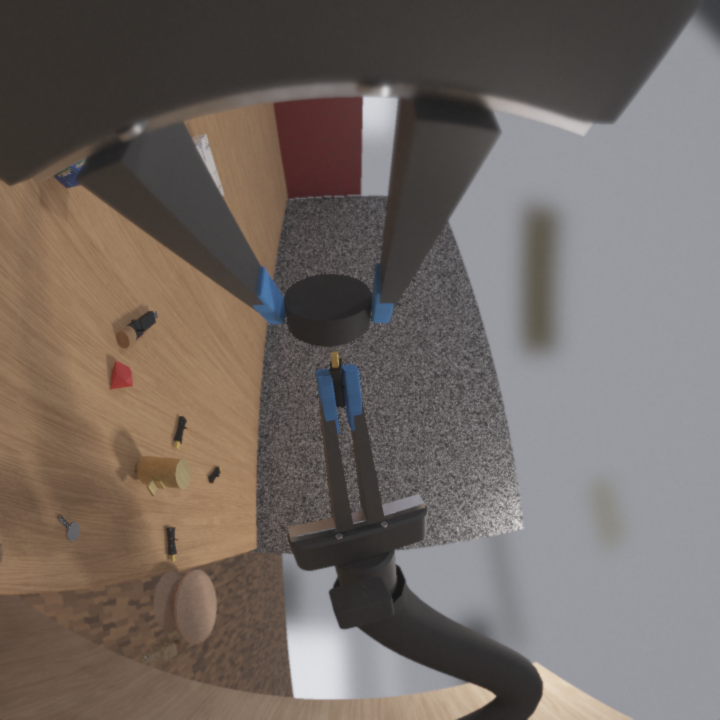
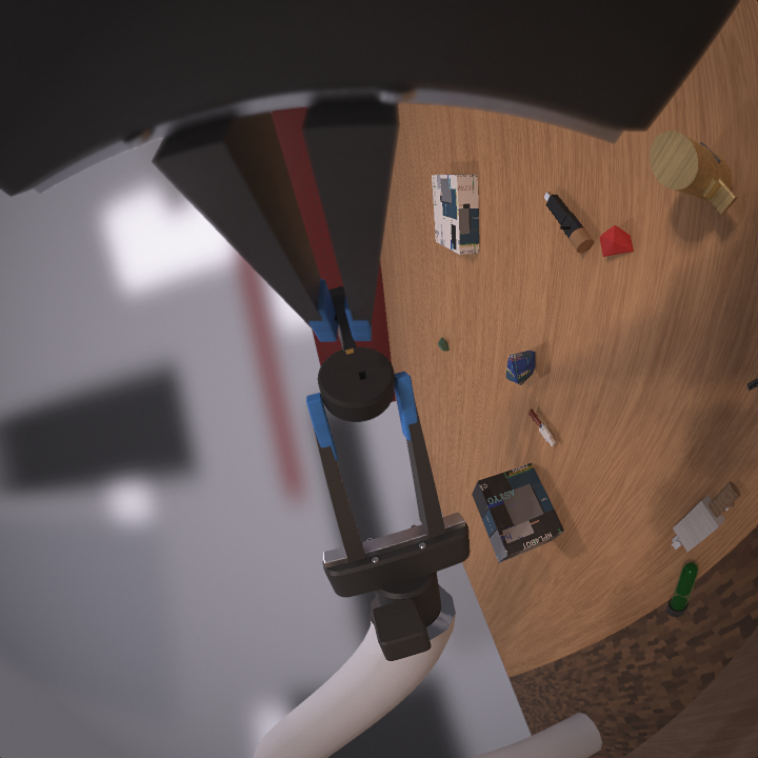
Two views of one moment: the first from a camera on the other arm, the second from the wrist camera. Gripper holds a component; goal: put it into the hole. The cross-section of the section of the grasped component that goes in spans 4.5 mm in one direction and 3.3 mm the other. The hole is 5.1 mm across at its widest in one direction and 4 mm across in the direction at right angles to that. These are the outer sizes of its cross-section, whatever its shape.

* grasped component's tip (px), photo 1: [334, 354]
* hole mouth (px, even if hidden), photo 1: [321, 325]
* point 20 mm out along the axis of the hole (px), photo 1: [323, 354]
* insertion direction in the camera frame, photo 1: [0.02, -0.72, -0.69]
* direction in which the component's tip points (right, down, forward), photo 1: [-0.04, -0.78, -0.62]
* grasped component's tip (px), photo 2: [349, 350]
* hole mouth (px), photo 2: [362, 375]
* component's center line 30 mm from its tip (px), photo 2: [340, 307]
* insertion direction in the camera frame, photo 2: [0.01, 0.60, 0.80]
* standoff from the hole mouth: 20.5 mm
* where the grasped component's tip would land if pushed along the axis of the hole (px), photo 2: [352, 376]
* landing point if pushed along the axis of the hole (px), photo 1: [333, 323]

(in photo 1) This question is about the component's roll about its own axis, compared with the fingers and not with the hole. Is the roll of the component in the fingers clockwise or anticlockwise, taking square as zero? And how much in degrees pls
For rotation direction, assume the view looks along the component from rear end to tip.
Hard to tell from this view: probably between 13 degrees clockwise and 23 degrees anticlockwise. I'd look again from closer, or from another side.

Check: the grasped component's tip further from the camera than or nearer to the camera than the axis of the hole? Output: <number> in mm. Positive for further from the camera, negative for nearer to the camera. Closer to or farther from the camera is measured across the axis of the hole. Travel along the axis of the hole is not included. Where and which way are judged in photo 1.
0.6

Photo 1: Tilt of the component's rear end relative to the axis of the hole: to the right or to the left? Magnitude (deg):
right, 3 degrees

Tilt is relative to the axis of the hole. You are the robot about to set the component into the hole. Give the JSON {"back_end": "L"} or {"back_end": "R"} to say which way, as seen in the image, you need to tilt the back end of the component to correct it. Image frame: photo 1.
{"back_end": "L"}

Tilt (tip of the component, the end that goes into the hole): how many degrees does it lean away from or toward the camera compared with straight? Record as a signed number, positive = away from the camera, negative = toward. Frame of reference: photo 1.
5°

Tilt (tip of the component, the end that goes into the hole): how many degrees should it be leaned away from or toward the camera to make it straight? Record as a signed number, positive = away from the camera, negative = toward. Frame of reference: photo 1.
-5°

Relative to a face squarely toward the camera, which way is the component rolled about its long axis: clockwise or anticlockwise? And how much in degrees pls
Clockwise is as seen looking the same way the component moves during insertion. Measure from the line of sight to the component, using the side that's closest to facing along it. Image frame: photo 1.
Hard to tell from this view: probably between 2 degrees clockwise and 40 degrees anticlockwise. I'd look again from closer, or from another side.

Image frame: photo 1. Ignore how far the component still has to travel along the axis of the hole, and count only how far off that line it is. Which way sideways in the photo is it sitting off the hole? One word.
right

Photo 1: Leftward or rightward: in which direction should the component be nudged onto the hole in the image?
Leftward

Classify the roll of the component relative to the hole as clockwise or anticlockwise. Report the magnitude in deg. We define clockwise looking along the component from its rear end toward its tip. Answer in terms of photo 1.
Can't tell exactly from this view: somewhere between 3 degrees clockwise and 34 degrees anticlockwise. A closer look or another angle would help.

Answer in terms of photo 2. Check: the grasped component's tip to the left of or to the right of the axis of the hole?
left

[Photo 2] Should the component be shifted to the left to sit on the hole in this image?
No
